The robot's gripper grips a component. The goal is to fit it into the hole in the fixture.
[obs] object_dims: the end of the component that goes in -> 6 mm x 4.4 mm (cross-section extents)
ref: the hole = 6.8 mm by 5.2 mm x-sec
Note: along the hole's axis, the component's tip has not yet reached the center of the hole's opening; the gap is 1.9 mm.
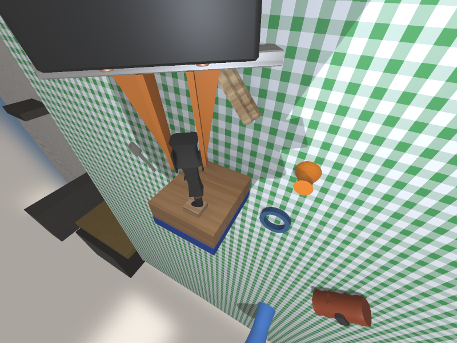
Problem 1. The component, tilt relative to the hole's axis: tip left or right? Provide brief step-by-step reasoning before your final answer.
Tip at [199, 204]
50 mm back along its center line: [188, 155]
If it were straight, that would be at [194, 155]
The difference has a component of 6.5 px left
At about 1.62 px/mm, that's 6.5 / 1.62 = 4.0 mm
Its rear end leans asin(4.0 / 50) = 5° that way, so its tip points right
Answer: right
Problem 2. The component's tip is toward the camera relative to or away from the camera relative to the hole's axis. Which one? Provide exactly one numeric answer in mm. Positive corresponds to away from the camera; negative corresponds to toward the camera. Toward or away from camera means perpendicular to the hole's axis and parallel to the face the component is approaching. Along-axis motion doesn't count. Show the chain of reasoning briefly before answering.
Tip at [199, 204], hole at [195, 204]
Gap along the axis ≈ 1.9 mm
Pushed straight in, it lands at [199, 206]
Its miss has a component of 3.0 px toward the camera
Scale that way ≈ 0.96 px/mm
Offset = 3.0 / 0.96 = 3.1 mm
Answer: -3.1
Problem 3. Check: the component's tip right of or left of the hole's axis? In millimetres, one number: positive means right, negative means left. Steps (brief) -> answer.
Tip at [199, 204], hole at [195, 204]
Gap along the axis ≈ 1.9 mm
Pushed straight in, it lands at [199, 206]
Its miss has a component of 4.4 px right
Scale that way ≈ 1.24 px/mm
Offset = 4.4 / 1.24 = 3.5 mm
Answer: 3.5
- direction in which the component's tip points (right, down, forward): [0.03, 0.73, 0.68]
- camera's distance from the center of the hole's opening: 15.9 cm
